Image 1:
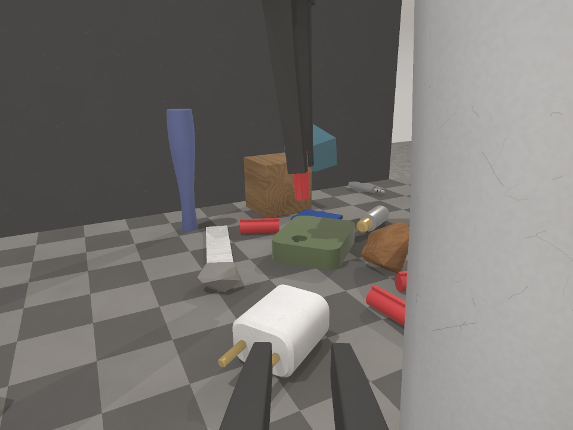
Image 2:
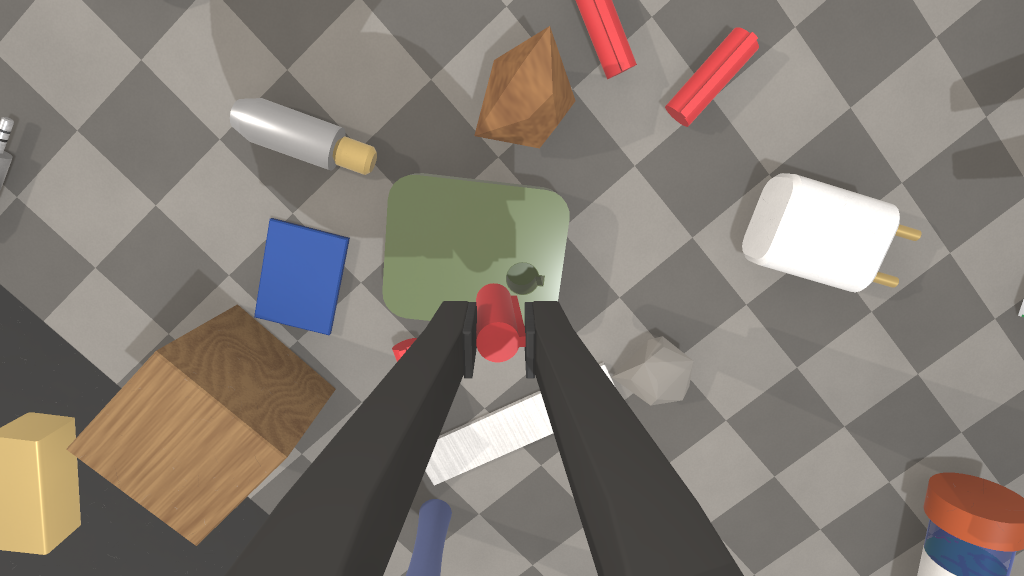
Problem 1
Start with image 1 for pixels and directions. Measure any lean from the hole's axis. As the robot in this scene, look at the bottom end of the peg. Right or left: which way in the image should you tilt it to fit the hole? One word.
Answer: left
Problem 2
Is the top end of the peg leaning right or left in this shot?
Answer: Left.
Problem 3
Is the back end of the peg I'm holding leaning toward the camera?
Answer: Yes.
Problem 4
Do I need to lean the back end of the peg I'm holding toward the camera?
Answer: No.
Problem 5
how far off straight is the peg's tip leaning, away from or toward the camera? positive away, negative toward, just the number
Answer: +2.3°
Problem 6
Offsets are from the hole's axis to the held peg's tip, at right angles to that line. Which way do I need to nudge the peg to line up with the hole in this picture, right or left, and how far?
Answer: Left, 2.3 mm
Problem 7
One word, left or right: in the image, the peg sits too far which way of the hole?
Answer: right
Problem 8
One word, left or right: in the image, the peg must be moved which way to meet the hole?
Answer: left
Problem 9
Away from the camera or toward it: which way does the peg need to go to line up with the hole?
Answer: toward
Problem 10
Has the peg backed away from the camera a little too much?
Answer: Yes
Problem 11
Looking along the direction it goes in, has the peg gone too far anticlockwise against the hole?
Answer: Yes
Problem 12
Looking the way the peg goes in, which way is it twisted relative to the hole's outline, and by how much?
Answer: Counterclockwise, 6.6°
